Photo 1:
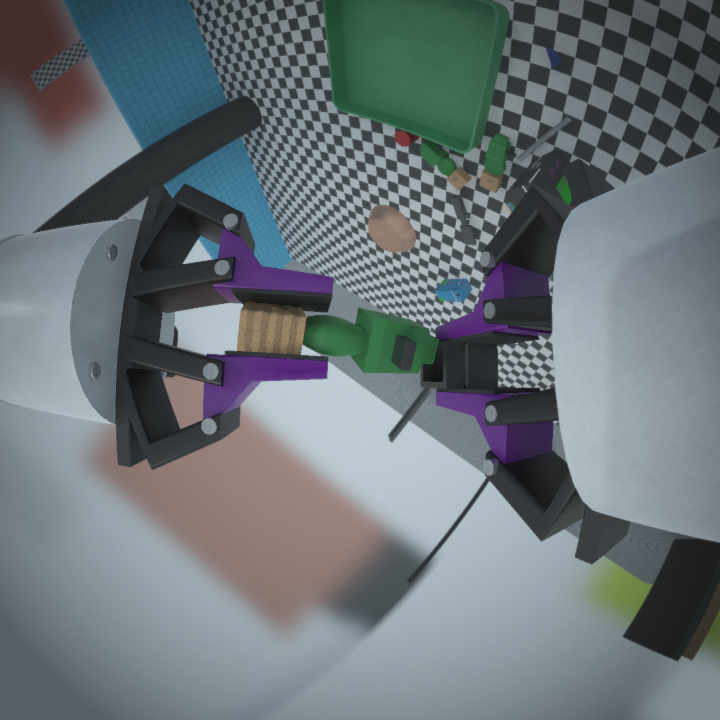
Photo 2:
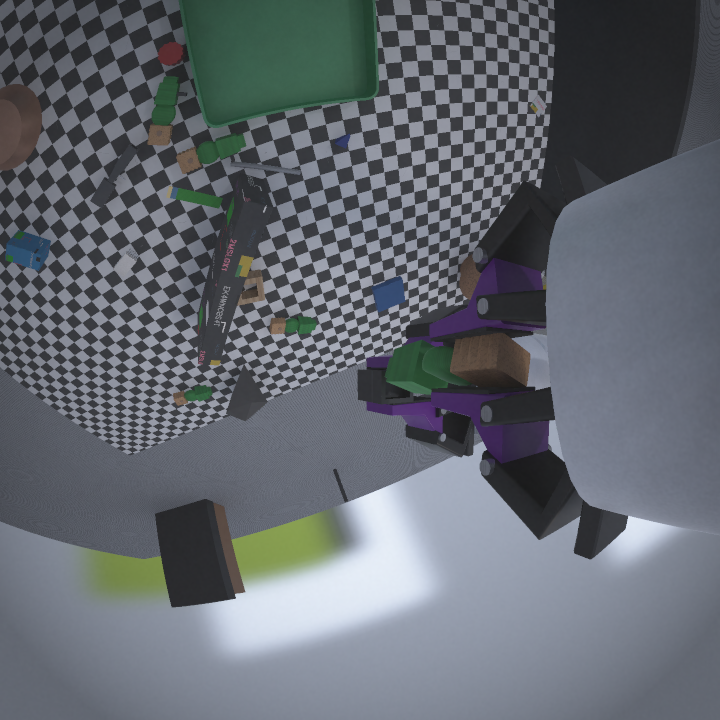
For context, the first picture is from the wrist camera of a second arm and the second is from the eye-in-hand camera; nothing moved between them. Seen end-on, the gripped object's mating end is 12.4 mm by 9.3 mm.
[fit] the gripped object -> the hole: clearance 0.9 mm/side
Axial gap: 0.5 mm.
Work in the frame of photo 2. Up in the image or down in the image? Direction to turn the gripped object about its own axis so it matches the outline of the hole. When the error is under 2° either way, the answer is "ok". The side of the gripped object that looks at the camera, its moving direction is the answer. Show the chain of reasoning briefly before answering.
Across its tip, its midline runs from (394,380) to (398,363)
Matched to the hole, that would run from (396,381) to (395,363)
So it's rolled about 21° up in the image
Answer: down
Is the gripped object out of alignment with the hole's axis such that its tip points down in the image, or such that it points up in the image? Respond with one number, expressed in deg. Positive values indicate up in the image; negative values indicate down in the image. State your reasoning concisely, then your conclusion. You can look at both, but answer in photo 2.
Tip at (396,372)
50 mm back along its center line: (481,363)
If it were straight, that would be at (480,374)
The difference has a component of 11.5 px up in the image
At about 2.92 px/mm, that's 11.5 / 2.92 = 3.9 mm
Its tail end leans asin(3.9 / 50) = 4° that way, so its tip points down in the image
Answer: -4
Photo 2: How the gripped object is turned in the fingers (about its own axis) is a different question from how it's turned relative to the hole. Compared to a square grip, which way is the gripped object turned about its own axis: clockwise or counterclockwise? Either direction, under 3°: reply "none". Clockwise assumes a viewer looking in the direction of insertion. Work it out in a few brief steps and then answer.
Across its tip, its midline runs from (394,380) to (398,363)
Square in the fingers, that would run from (396,381) to (395,363)
So it's rolled about 20° clockwise
Answer: clockwise
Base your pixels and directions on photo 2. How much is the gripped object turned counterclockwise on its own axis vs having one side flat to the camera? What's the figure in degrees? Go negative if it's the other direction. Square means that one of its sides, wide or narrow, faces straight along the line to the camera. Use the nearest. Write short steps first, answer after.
Across its tip, its midline runs from (394,380) to (398,363)
Square to the camera, that would run from (397,381) to (395,363)
So it's rolled about 24° clockwise
Answer: -24
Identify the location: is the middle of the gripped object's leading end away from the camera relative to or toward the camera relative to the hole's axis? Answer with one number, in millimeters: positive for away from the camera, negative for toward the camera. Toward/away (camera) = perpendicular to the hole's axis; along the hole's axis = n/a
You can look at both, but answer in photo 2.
-1.9
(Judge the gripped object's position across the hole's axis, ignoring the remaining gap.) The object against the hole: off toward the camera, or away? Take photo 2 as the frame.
toward the camera
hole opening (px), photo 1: (432,365)
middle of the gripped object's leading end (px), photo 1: (429,346)
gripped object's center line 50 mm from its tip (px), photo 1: (285,328)
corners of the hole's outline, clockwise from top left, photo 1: (422,351), (442,348), (442,381), (423,381)
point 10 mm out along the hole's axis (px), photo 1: (406,365)
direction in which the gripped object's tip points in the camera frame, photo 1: [0.95, 0.10, 0.30]
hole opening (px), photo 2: (398,386)
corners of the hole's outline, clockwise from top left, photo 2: (385,375), (410,374), (409,397), (385,399)
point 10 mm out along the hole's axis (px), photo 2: (411,387)
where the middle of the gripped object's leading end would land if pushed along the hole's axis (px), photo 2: (395,372)
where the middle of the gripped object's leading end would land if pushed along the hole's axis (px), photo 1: (430,346)
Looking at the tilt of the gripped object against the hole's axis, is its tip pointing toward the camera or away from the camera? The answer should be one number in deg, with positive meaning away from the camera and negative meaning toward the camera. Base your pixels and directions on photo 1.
1
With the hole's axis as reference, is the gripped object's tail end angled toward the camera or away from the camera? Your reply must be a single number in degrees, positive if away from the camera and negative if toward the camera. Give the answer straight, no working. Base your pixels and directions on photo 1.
-1
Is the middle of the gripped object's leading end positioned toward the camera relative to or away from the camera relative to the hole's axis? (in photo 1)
away
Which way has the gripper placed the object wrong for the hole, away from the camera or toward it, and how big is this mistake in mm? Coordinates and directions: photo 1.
Away from the camera, 1.9 mm.
